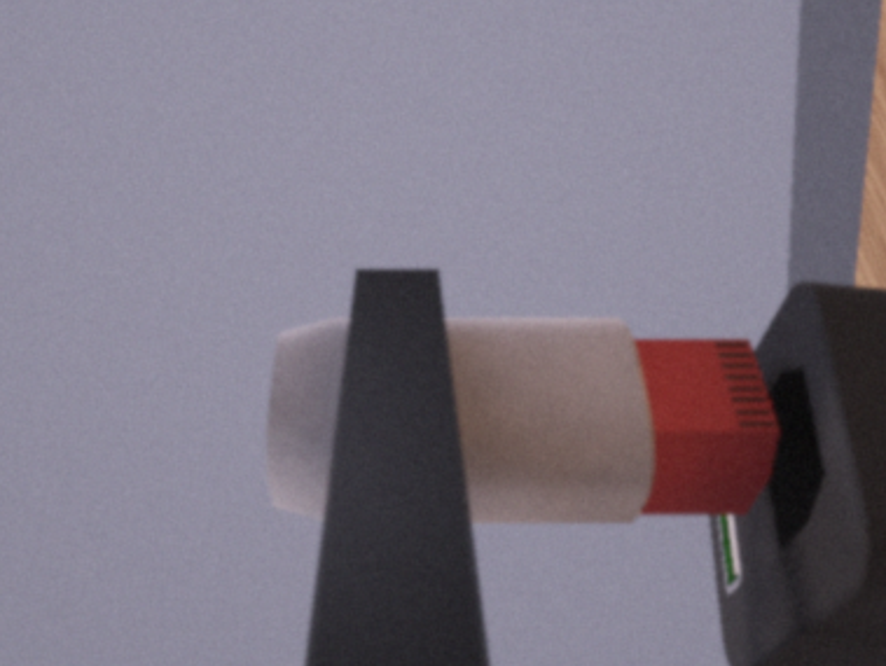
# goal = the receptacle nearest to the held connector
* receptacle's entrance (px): (789, 449)
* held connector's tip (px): (745, 417)
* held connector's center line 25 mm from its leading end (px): (516, 417)
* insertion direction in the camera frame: [0.99, 0.08, -0.09]
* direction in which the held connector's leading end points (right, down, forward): [1.00, 0.00, 0.00]
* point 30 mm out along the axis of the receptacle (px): (498, 417)
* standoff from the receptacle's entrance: 0.003 m
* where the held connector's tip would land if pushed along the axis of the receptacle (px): (775, 420)
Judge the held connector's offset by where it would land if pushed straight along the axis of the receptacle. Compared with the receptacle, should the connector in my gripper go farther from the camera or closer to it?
It should go closer to the camera.
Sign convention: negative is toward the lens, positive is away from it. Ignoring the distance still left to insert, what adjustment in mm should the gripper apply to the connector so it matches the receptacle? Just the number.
-4
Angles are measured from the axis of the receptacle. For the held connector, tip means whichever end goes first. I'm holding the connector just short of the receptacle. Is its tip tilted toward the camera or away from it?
Away from the camera.
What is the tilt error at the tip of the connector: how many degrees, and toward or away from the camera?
3.7° away from the camera
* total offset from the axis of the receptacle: 0.005 m
